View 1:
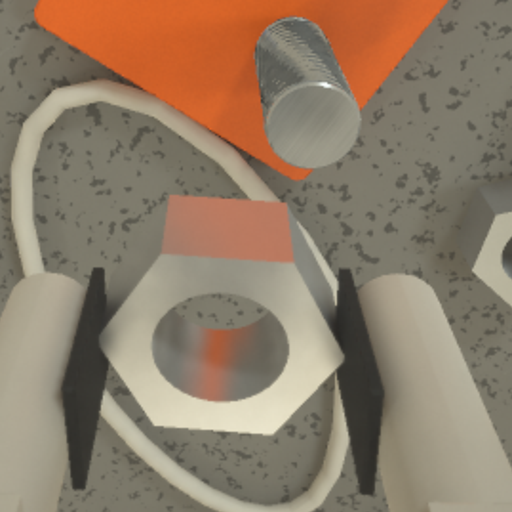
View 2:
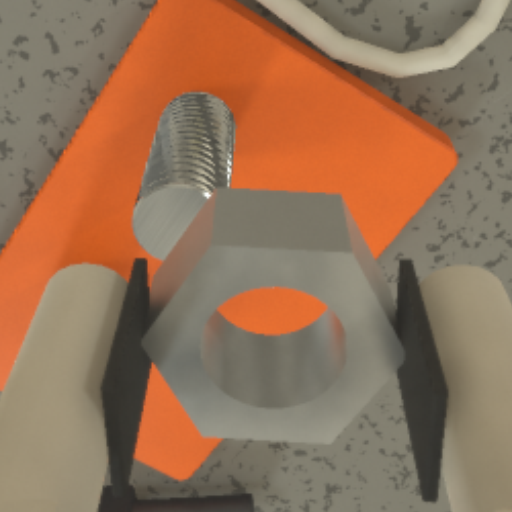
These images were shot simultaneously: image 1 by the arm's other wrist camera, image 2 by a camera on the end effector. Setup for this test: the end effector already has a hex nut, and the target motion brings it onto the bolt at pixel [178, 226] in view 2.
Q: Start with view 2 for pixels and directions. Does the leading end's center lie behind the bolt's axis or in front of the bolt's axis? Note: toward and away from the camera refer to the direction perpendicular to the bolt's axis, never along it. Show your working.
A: View 2: leading end at [271, 281], bolt at [178, 226]
View 1: leading end at [221, 281], bolt at [313, 127]
Let g be the gap along the axis, d the offset away from view 2's camera, and s the offset to the right in view 2
s ≈ 17.3 mm
In view 2 it looks 5.7 mm out along the axis: 0.52 g + 0.85 d - 0.08 s = 5.7
In view 1 it looks 20.5 mm out along the axis: 0.41 g - 0.84 d - 0.36 s = 20.5
Solving: g = 36.5 mm, d = -14.0 mm
Answer: In front

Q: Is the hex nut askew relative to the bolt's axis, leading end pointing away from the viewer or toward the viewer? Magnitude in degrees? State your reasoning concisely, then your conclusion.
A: Leading end at [271, 281]
10 mm back along its center line: [272, 319]
If it were straight, that would be at [271, 320]
The difference has a component of 1.6 px toward the viewer
At about 5.65 px/mm, that's 1.6 / 5.65 = 0.3 mm
Its tail end leans asin(0.3 / 10) = 2° that way, so its leading end points away from the viewer
Answer: 2° away

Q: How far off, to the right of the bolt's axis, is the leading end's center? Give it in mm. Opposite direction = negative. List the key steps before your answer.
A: Leading end at [271, 281], bolt at [178, 226]
Gap along the axis ≈ 36.6 mm
Pushed straight on, it lands at [271, 172]
Its miss has a component of 86.7 px to the right
Scale that way ≈ 5.01 px/mm
Offset = 86.7 / 5.01 = 17.3 mm
Answer: 17.3
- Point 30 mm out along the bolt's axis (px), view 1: [333, 197]
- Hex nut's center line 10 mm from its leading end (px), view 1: [220, 319]
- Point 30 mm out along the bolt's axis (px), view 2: [161, 317]
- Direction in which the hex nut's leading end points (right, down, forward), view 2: [0.03, -0.38, 0.93]
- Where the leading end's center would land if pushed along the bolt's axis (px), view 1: [220, 181]

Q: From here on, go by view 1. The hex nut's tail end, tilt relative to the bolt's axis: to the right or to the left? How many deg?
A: 1° left

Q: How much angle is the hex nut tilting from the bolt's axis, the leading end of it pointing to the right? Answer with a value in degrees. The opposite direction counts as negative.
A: 1
